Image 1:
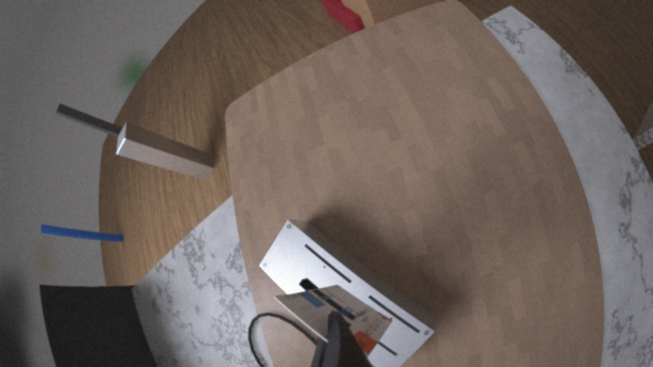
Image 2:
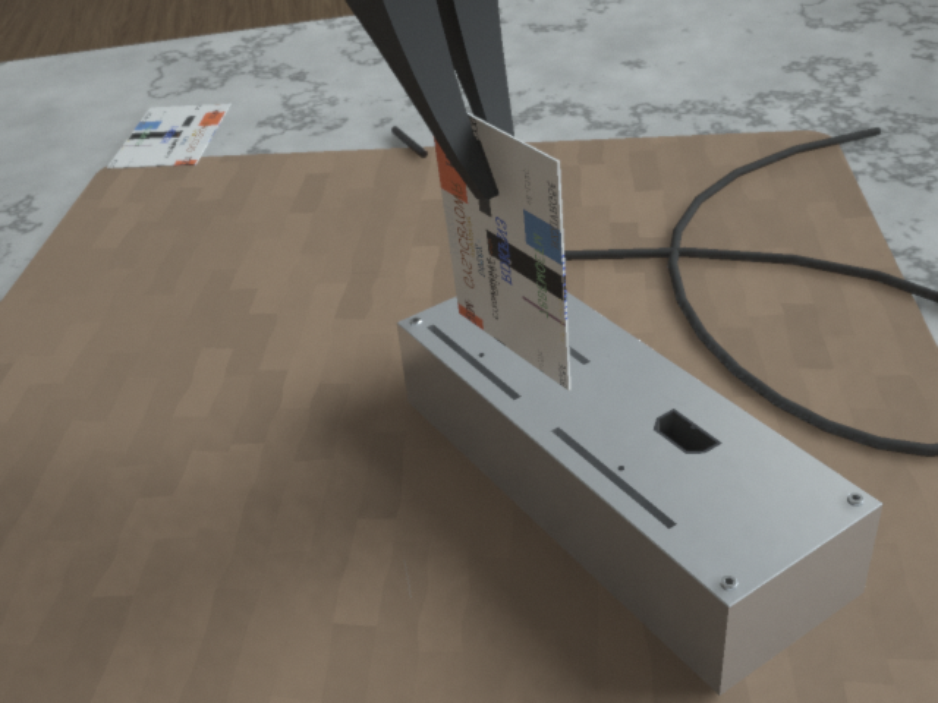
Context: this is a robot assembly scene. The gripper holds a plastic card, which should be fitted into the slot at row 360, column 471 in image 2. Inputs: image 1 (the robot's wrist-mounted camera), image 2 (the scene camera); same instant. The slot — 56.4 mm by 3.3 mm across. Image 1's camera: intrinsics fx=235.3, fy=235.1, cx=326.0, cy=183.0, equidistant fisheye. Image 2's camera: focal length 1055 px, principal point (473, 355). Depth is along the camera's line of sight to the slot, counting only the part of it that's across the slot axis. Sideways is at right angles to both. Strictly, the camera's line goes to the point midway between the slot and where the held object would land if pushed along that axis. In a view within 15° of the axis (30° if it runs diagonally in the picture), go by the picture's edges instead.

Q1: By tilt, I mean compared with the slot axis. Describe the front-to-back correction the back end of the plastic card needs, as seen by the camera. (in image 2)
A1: Leaning away from the camera
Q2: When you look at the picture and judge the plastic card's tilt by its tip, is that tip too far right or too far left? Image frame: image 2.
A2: The tip is too far right.
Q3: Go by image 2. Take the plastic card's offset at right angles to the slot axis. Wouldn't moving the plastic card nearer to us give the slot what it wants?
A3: No
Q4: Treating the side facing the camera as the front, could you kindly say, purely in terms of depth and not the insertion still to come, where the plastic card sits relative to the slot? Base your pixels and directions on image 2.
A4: In front of it
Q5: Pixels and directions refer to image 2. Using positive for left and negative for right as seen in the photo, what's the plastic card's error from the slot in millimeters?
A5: -14 mm
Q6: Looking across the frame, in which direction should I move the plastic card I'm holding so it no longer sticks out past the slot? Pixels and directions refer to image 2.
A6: To the left.
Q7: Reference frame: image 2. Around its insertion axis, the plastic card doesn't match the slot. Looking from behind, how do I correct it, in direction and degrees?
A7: Clockwise by 6°
